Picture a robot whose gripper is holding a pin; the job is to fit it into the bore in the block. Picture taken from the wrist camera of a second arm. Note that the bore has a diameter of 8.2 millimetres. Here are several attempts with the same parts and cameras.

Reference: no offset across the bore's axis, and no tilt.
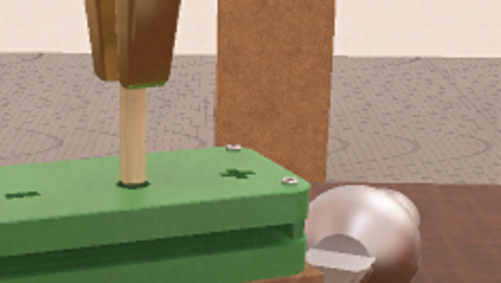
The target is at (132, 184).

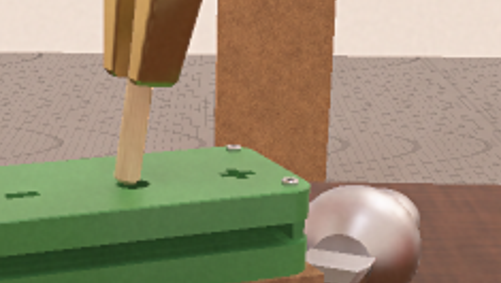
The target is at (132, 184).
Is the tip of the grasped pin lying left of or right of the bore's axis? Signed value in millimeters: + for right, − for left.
-1.5
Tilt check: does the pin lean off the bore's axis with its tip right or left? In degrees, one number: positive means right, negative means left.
-8
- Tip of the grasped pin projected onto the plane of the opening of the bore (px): (126, 185)

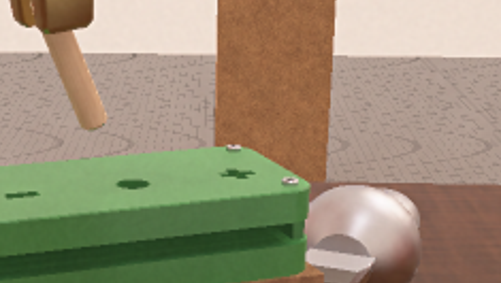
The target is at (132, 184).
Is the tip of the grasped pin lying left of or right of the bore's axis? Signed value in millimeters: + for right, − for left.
-8.4
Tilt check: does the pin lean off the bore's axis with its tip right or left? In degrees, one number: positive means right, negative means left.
19
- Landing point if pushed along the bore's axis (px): (96, 207)

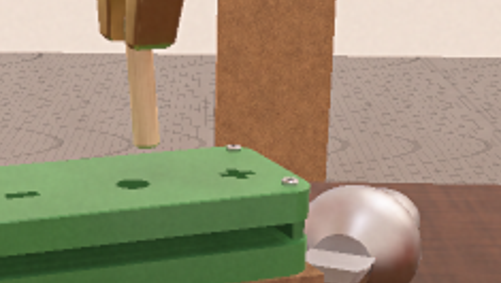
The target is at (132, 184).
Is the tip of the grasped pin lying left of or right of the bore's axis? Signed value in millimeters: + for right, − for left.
3.4
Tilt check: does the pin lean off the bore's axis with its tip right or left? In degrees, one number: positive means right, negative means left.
5
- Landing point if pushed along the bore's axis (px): (147, 183)

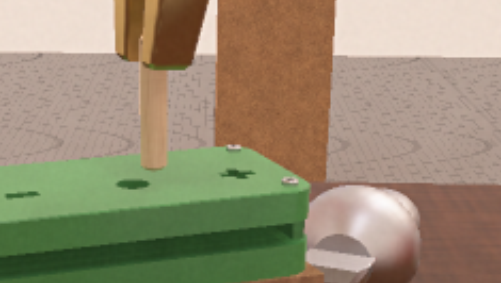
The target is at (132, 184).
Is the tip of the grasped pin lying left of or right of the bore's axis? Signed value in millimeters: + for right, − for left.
4.9
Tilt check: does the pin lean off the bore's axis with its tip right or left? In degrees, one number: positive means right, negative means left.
0
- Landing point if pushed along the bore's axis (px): (153, 190)

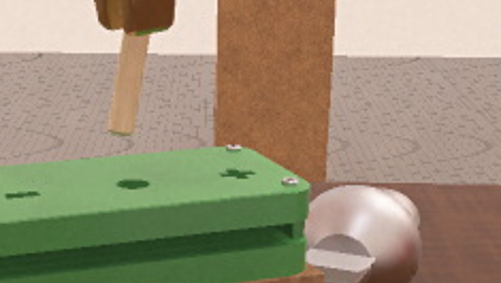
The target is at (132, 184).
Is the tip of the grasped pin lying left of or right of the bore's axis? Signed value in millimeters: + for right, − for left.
-3.0
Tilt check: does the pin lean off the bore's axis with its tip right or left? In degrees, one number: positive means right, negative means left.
-10
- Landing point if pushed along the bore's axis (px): (120, 186)

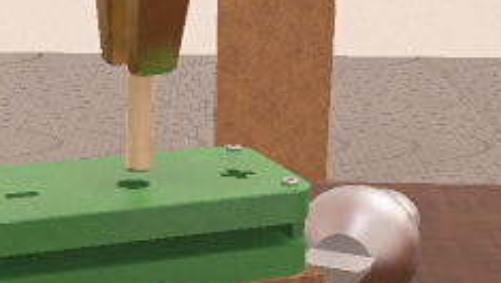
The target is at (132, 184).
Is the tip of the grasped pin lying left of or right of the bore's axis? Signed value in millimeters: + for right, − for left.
1.2
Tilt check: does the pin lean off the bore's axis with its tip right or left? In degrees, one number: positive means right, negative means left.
-2
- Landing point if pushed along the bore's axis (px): (137, 183)
